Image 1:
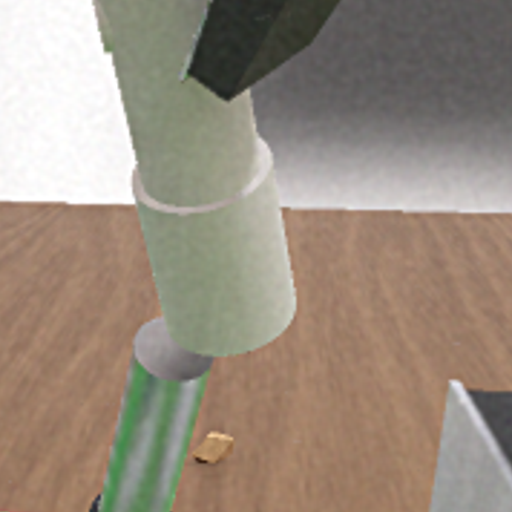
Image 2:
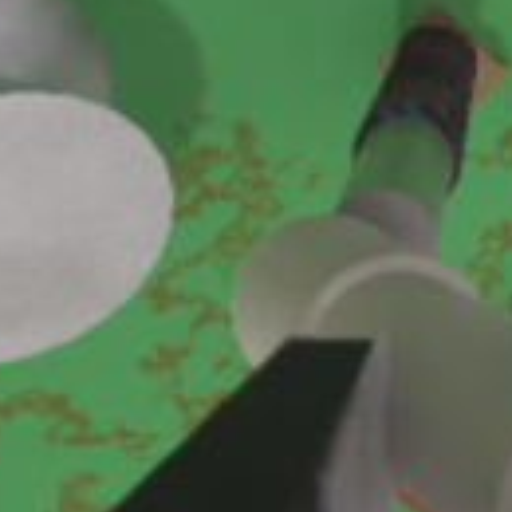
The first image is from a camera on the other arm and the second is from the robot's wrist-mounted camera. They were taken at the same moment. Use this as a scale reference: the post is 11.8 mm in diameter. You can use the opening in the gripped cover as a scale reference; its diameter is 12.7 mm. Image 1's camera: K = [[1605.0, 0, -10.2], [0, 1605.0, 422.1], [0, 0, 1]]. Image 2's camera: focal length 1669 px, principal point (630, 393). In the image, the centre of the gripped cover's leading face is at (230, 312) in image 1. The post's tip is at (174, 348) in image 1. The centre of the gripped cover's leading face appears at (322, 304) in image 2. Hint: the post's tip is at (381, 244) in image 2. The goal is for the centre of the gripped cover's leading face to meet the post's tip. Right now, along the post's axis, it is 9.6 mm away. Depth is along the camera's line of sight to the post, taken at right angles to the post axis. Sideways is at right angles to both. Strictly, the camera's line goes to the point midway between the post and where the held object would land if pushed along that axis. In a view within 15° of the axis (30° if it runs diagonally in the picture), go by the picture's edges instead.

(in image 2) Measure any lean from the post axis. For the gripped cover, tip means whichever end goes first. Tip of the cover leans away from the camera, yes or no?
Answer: Yes
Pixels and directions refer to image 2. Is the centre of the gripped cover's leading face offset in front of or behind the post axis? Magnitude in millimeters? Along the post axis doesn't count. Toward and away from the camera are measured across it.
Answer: behind, 5.3 mm
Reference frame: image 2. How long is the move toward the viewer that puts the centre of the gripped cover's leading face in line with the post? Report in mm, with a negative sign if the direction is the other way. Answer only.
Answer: 5.3
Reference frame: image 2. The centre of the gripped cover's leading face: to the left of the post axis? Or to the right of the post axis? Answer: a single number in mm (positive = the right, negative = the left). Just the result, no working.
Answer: -3.5
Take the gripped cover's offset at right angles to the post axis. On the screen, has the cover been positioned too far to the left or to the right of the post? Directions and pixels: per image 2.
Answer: It has been positioned too far to the left.
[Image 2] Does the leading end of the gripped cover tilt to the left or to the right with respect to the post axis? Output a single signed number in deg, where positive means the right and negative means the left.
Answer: -18
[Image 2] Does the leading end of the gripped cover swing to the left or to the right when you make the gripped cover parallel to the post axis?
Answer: right
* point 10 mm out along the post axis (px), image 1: (185, 304)
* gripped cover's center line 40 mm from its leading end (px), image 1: (179, 68)
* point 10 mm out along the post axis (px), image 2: (373, 268)
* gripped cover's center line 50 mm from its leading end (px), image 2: (502, 434)
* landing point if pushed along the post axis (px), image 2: (332, 279)
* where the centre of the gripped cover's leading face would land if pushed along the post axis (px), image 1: (218, 354)
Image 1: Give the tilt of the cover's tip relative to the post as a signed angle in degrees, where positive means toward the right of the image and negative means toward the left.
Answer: +20°
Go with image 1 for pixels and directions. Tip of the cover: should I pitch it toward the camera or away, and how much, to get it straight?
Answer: Away, 6°
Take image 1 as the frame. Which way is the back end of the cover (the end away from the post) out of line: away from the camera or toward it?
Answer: Away from the camera
